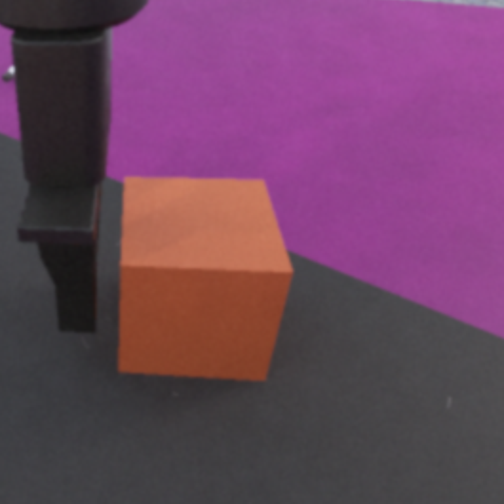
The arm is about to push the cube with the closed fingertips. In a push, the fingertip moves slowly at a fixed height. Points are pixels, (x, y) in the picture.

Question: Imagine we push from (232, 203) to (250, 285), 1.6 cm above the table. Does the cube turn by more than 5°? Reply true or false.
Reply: true
